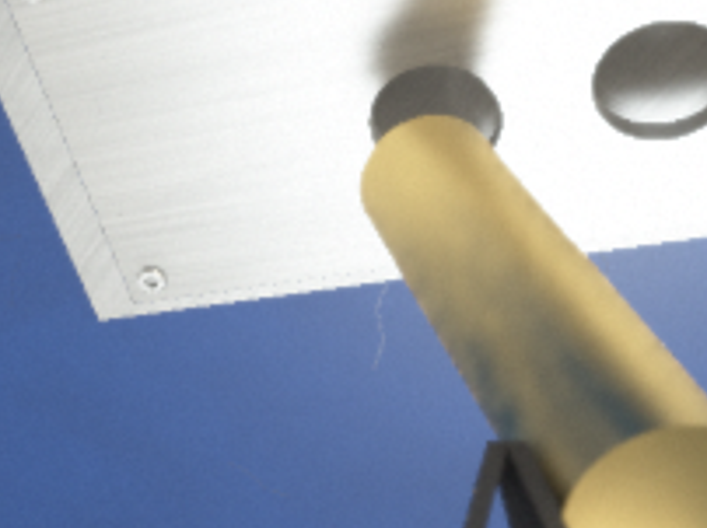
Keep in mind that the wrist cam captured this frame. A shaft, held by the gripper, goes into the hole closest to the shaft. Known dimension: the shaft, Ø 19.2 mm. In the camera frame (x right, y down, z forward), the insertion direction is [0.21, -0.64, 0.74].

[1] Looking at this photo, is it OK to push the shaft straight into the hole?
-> Not yet. Swing the shaft's back end 18 degrees to the left and 10 degrees away from the viewer, pivoting on its tip. Move the shaft 0.06 cm to the right and 0.06 cm away from the viewer. Then slide it straight in.
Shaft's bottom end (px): (426, 179)
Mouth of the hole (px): (435, 123)
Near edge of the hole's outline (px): (439, 64)
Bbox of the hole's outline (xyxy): [368, 64, 504, 178]
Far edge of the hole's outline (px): (431, 178)
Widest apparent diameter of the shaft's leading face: 142 px
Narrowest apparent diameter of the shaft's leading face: 119 px
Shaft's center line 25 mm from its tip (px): (486, 262)
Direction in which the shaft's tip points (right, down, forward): [-0.10, -0.50, 0.86]
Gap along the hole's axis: 1.59 cm
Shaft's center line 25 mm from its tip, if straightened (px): (418, 292)
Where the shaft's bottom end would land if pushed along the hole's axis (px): (431, 119)
